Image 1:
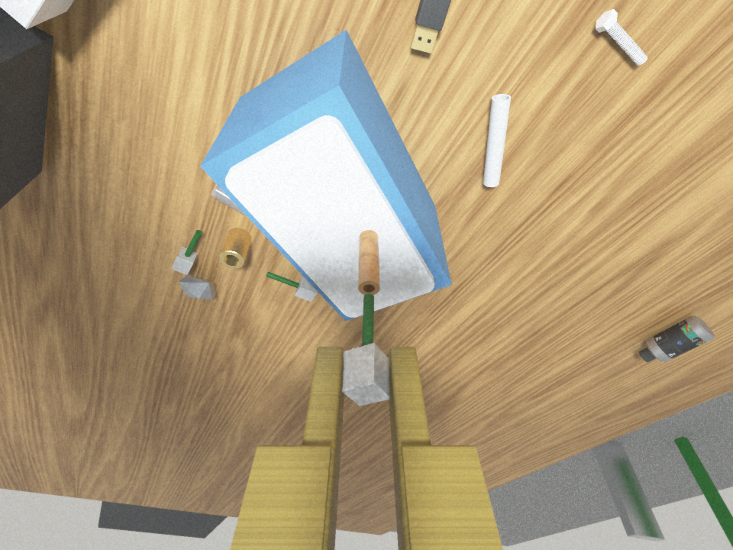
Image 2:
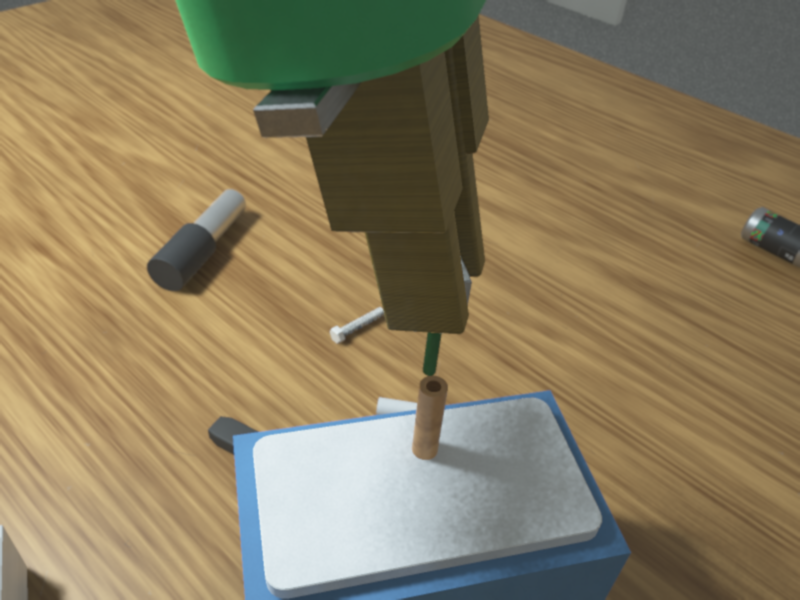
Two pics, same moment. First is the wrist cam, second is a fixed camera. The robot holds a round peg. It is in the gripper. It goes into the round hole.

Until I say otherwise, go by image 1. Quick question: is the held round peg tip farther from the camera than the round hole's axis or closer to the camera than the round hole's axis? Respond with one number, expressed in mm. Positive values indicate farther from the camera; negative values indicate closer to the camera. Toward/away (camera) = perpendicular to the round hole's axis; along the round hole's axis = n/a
-2.3
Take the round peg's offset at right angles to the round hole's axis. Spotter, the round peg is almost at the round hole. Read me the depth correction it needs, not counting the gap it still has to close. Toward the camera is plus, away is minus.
-2.3 mm
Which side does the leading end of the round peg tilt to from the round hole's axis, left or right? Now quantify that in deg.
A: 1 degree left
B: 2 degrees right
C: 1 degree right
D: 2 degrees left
B
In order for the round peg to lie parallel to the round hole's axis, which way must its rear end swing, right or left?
right
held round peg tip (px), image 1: x=368, y=297
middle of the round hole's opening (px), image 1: x=369, y=289
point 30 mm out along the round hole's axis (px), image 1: x=369, y=343
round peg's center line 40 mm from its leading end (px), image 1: x=366, y=378
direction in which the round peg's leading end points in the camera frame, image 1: [0.03, -0.72, 0.69]
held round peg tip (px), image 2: x=429, y=370
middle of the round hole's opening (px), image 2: x=433, y=385
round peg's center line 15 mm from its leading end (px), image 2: x=433, y=340
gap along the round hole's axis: 6.9 mm
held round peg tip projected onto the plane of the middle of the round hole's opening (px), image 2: x=427, y=384
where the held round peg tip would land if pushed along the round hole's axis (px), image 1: x=368, y=285
